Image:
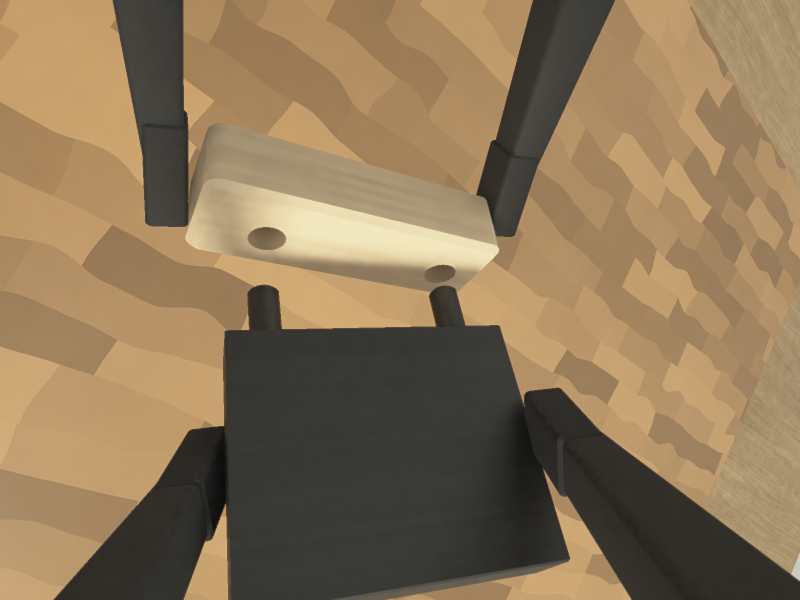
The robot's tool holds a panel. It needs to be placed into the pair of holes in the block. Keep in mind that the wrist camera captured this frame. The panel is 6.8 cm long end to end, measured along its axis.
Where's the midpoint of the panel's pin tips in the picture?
[357, 291]

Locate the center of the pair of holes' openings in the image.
[359, 257]

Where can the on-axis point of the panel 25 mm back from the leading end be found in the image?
[372, 384]

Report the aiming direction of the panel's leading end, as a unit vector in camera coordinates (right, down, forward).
[-0.18, -0.84, 0.51]

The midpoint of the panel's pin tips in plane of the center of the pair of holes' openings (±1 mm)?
no

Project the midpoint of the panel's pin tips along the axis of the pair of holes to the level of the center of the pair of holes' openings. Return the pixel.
[355, 275]

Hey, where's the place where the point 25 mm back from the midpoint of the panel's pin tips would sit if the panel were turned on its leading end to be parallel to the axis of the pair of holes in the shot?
[366, 385]

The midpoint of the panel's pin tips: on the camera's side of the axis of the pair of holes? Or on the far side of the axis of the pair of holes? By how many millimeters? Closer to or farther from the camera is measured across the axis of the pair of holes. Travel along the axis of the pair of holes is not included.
7.3 mm to the far side

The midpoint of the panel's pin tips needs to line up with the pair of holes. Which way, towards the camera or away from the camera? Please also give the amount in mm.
7.3 mm towards

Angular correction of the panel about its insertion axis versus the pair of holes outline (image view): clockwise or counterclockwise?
clockwise

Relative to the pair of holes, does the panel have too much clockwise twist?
No.

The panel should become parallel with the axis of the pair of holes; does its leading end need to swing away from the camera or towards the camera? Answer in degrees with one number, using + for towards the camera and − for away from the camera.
0

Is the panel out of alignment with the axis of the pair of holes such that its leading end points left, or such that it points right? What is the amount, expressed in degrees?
3 degrees left

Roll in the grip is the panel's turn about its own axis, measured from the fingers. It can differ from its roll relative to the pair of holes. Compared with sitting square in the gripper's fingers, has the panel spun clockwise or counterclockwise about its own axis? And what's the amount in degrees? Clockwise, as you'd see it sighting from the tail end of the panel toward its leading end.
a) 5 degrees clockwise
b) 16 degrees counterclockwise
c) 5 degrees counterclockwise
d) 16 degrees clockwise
d
